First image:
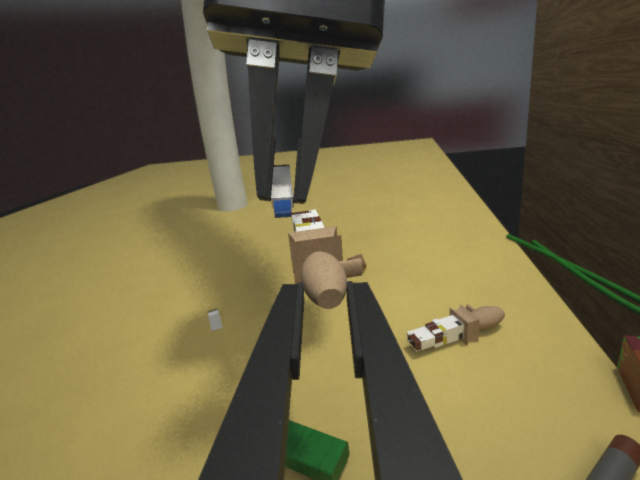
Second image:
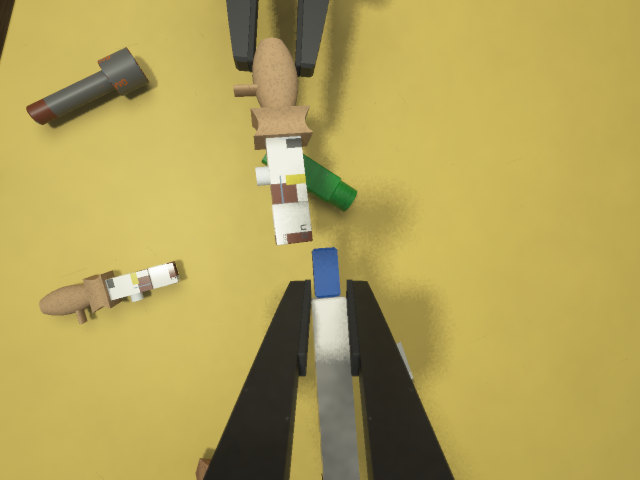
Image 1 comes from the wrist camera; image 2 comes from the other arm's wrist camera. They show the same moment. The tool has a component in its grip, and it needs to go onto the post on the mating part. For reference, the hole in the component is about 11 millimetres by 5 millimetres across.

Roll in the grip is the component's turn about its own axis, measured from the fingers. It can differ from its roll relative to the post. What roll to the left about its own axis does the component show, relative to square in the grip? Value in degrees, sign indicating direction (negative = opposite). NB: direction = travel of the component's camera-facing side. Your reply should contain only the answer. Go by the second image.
-3

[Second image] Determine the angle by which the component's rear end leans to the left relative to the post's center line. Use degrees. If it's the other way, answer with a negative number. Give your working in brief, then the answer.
Leading end at (294, 243)
50 mm back along its center line: (280, 123)
If it were straight, that would be at (286, 124)
The difference has a component of 5.4 px to the left
At about 2.41 px/mm, that's 5.4 / 2.41 = 2.2 mm
Its rear end leans asin(2.2 / 50) = 3° that way, so its leading end points to the right
Final answer: 3

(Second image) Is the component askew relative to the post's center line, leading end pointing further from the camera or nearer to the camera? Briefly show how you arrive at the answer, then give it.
If it were straight, the component would be seen about 91° from end-on
It's seen about 89° from end-on
Its rear end leans 91 - 89 = 2° nearer to the camera, so its leading end points further from the camera
Final answer: further
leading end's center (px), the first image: (304, 217)
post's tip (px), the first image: (283, 215)
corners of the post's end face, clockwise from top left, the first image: (276, 213), (290, 212), (290, 216), (276, 217)
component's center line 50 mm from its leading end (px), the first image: (317, 257)
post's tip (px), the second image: (324, 247)
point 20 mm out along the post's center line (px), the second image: (320, 199)
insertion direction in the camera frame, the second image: [0.07, 1.00, -0.06]
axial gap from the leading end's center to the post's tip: 2.8 mm
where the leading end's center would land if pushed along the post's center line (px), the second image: (294, 250)
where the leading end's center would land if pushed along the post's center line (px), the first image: (303, 216)
